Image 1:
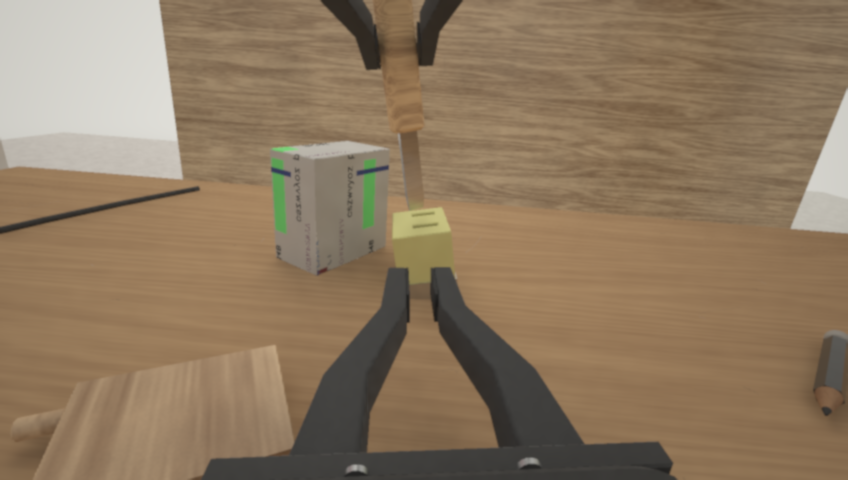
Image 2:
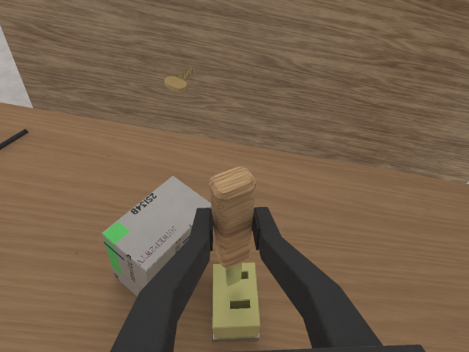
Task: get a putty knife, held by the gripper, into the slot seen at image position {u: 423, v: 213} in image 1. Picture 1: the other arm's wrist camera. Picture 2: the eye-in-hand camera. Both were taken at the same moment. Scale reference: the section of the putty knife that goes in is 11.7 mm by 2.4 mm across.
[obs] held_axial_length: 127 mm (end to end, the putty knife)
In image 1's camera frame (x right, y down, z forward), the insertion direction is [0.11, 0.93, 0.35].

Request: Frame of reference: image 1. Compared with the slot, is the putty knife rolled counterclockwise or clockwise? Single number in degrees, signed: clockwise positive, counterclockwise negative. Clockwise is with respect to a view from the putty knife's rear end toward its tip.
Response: -24
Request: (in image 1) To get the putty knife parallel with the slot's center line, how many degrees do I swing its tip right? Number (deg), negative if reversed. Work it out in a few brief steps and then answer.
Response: Tip at (416, 209)
50 mm back along its center line: (407, 129)
If it were straight, that would be at (407, 129)
The difference has a component of 0.0 px left
At about 1.67 px/mm, that's 0.0 / 1.67 = 0.0 mm
Its rear end leans asin(0.0 / 50) = 0° that way
=> 0
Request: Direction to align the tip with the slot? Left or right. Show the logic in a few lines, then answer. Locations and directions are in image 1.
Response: Tip at (416, 209), slot at (423, 213)
Gap along the axis ≈ 6.7 mm
Pushed straight in, it lands at (417, 218)
Its miss has a component of 6.2 px left
Scale that way ≈ 1.52 px/mm
Offset = 6.2 / 1.52 = 4.1 mm
=> right
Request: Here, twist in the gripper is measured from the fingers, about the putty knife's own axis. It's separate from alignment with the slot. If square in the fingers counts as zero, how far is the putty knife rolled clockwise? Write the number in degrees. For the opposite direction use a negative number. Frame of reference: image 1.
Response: -24
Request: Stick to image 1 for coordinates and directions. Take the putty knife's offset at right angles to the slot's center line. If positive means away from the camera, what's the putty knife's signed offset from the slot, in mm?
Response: -8.9 mm
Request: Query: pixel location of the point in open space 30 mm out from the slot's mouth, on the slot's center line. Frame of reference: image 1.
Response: (418, 169)
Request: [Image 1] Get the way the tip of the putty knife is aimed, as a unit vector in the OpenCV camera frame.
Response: [0.11, 0.93, 0.35]
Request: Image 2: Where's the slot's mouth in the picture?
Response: (238, 275)
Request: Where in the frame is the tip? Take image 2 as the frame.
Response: (233, 283)
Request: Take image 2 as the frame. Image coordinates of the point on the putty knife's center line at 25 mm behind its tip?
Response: (233, 270)
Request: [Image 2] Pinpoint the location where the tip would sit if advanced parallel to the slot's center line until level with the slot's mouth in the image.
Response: (233, 286)
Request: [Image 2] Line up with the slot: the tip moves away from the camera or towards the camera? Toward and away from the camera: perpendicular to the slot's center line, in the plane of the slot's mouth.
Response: away
